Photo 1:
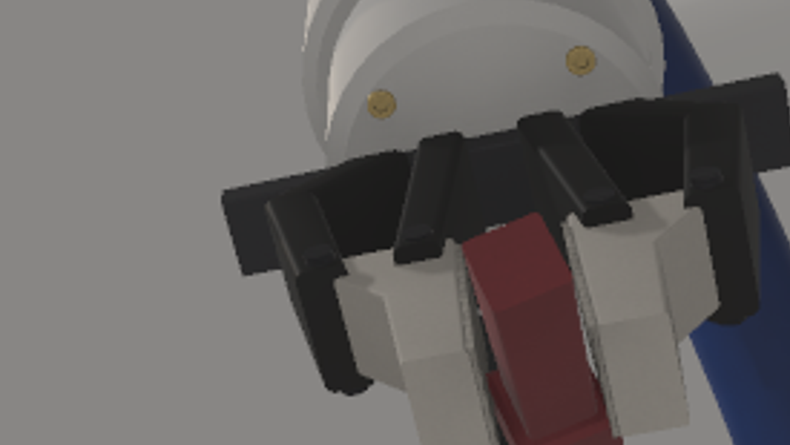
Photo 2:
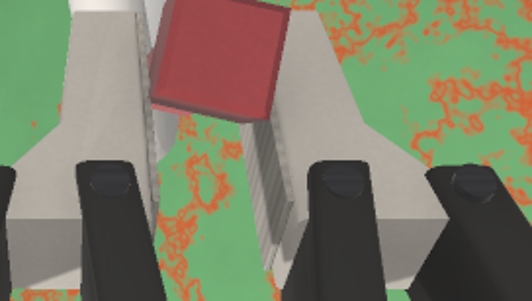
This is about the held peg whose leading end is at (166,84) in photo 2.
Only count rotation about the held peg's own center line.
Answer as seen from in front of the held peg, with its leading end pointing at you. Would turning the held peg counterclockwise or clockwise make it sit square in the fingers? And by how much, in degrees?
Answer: Clockwise, 13°
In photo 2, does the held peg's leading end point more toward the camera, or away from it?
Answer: Away
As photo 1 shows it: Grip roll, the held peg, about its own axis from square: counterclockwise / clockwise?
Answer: Counterclockwise
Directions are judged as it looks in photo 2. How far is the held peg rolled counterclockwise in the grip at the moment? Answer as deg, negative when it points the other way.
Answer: -13
